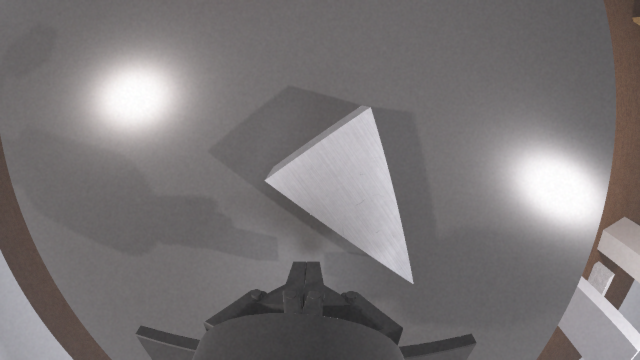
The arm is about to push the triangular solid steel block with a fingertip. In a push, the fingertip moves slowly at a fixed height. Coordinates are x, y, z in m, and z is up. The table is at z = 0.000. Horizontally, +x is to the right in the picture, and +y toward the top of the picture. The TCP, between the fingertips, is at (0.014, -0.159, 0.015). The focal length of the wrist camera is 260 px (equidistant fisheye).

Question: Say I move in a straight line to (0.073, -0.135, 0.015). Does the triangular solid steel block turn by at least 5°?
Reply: Yes.

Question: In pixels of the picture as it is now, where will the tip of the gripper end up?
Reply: (422, 233)

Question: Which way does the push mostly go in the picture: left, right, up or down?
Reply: right

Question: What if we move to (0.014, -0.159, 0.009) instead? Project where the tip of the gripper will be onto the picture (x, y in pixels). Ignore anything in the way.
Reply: (307, 266)

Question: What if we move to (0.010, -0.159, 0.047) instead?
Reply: (295, 317)

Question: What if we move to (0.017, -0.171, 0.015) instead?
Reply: (313, 289)

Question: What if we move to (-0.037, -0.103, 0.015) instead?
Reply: (199, 173)
